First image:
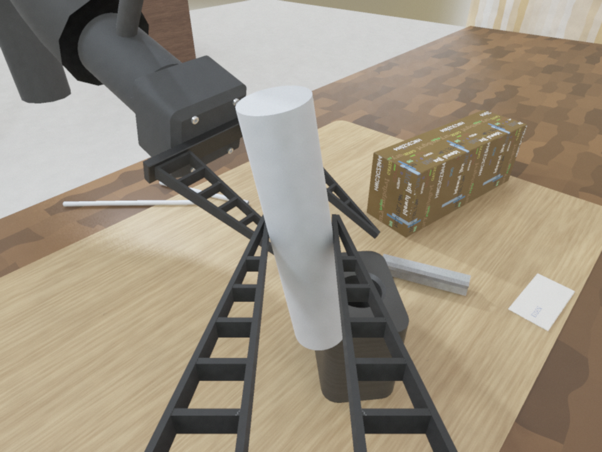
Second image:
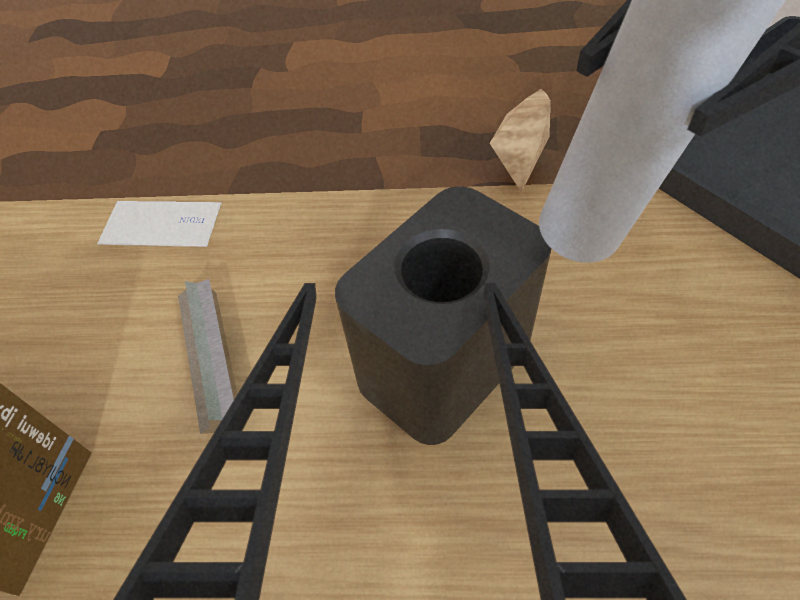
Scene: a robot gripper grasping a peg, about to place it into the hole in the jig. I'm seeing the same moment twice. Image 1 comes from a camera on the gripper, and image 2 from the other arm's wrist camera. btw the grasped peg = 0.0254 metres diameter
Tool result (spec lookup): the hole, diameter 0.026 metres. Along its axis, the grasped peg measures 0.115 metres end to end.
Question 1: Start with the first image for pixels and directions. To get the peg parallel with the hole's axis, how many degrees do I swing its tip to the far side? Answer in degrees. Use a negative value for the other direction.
-1
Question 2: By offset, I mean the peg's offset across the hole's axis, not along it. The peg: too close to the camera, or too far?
Too close
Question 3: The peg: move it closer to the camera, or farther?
Farther
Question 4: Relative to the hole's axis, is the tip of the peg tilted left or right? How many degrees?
9 degrees right
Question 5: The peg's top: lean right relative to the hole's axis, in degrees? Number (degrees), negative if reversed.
-9
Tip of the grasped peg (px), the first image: (320, 328)
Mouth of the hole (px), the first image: (359, 288)
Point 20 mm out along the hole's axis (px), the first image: (362, 261)
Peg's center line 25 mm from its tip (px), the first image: (313, 292)
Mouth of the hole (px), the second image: (441, 264)
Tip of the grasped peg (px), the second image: (580, 227)
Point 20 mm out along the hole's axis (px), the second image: (441, 221)
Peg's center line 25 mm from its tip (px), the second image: (609, 173)
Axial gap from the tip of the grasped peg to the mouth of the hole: 8.5 mm
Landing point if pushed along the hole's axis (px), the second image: (575, 245)
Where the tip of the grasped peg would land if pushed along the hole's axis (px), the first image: (320, 339)
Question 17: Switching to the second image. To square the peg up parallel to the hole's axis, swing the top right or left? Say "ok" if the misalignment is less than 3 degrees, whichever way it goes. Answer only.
Left
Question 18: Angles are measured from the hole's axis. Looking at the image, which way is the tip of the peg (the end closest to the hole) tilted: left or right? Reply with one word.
left
